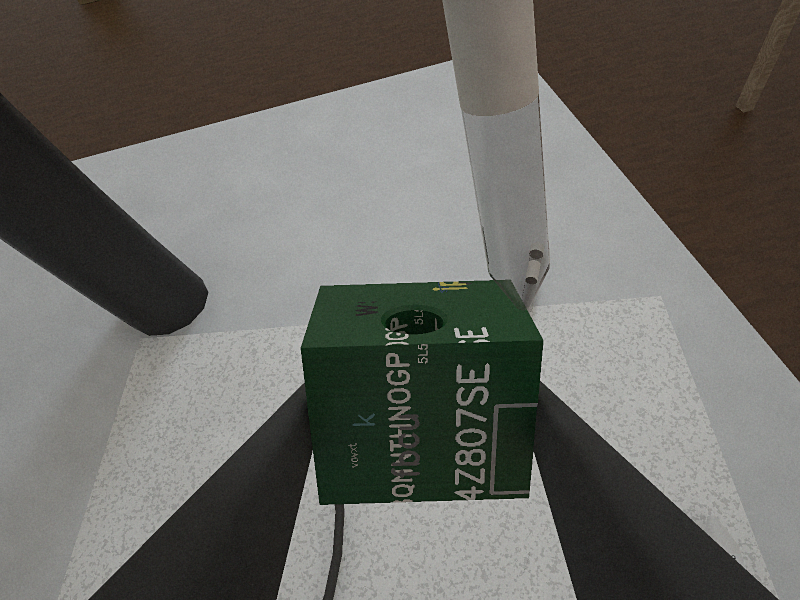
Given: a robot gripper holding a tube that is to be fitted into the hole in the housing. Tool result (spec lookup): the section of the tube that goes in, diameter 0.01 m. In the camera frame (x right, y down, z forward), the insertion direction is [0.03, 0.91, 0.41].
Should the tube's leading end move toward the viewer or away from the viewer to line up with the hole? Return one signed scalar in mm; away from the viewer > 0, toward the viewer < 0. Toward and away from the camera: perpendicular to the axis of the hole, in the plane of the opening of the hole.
15.2
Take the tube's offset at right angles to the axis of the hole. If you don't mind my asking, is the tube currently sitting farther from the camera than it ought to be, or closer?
closer
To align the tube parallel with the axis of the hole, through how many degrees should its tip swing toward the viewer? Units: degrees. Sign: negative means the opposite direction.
18
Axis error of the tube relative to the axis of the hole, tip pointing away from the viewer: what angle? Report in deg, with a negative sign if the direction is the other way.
18
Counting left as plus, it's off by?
-20.7 mm
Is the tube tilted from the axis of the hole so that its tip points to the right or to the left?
right
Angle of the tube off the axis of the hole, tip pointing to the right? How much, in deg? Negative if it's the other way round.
10
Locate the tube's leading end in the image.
x=523, y=305
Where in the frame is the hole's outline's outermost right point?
x=443, y=319
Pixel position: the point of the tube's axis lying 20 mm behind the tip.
x=511, y=209
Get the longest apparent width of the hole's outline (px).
58
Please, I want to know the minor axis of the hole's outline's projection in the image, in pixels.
26
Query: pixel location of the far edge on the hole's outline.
x=416, y=306
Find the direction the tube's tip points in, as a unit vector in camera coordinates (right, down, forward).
[0.23, 0.73, 0.64]
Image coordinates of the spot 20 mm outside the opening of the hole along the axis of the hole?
x=412, y=227
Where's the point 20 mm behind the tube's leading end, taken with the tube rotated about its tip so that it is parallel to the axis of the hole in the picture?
x=531, y=191
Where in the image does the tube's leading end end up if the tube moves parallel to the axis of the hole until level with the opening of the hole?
x=519, y=358
